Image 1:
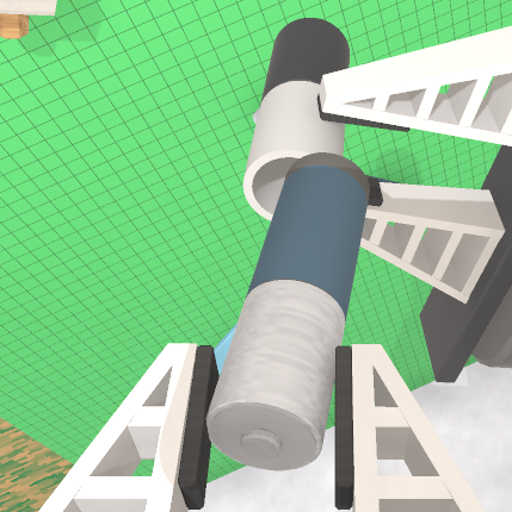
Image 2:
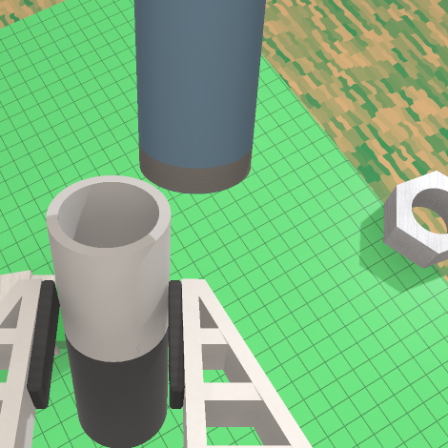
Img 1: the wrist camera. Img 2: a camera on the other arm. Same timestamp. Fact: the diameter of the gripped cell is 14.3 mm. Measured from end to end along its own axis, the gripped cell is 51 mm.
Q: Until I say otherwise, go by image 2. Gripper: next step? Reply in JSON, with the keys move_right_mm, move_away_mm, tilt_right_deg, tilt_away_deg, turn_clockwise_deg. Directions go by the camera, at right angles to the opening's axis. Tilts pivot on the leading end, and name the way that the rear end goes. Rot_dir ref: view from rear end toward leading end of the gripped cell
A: {"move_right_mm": -12.0, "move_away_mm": 5.1, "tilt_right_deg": 1, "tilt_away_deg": -6, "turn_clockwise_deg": 0}
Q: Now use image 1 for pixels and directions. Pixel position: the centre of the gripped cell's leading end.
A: (327, 186)
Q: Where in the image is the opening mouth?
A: (291, 189)
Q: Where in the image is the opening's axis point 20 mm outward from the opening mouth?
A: (281, 262)
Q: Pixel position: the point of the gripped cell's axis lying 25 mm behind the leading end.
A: (300, 291)
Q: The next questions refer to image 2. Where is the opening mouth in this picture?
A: (108, 212)
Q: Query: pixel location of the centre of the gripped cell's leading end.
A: (194, 166)
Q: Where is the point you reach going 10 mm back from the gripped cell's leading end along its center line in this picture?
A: (196, 93)
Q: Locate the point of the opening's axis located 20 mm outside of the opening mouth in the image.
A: (100, 92)
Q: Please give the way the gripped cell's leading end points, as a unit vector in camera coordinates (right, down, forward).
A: [0.01, 0.81, 0.59]
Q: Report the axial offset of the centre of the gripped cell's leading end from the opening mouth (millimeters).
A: 12.1
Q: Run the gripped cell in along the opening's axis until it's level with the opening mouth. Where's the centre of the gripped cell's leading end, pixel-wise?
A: (191, 234)
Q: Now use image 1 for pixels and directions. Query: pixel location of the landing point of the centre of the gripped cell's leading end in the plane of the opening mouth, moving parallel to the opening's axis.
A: (331, 144)
